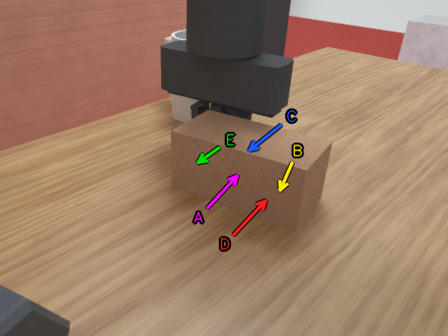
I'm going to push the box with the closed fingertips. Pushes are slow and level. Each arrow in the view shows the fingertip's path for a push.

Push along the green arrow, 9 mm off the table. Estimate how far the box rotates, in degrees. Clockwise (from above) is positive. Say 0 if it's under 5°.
-23
